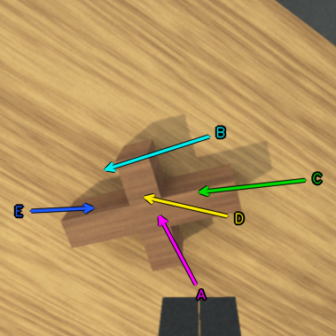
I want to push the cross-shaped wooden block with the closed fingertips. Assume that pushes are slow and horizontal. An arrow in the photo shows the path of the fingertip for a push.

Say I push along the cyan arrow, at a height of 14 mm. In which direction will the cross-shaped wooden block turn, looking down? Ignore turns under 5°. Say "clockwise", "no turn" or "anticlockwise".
anticlockwise
